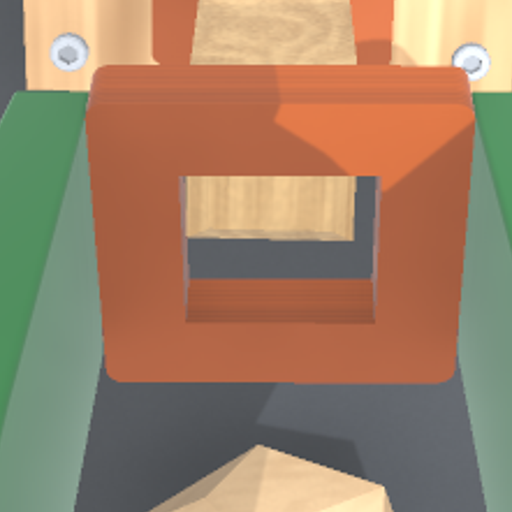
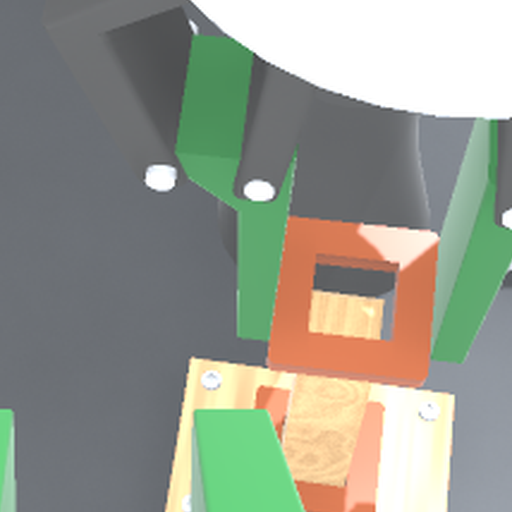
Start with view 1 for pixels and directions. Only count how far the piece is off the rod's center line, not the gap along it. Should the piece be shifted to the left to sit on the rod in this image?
Yes
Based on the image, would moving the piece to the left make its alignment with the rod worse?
No
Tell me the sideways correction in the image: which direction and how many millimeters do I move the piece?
Left, 0.7 mm
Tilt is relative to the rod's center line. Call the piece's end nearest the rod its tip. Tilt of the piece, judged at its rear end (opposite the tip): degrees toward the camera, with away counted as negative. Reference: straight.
-12°
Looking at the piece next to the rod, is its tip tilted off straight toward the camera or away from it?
Its tip is tilted off toward the camera.
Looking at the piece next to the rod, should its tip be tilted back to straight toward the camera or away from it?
Its tip should be tilted back away from the camera.
